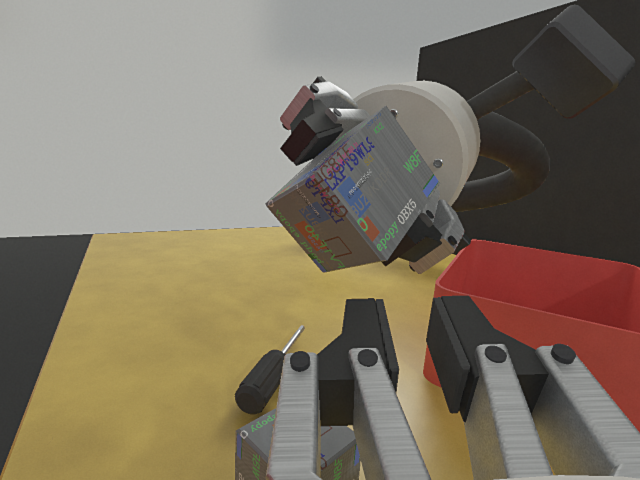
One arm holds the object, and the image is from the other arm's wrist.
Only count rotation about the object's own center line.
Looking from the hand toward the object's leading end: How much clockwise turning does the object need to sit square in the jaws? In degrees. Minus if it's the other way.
15
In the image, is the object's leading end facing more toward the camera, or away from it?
Toward
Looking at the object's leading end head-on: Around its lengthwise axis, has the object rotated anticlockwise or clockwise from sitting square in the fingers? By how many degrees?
15° clockwise
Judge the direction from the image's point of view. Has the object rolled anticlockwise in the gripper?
No
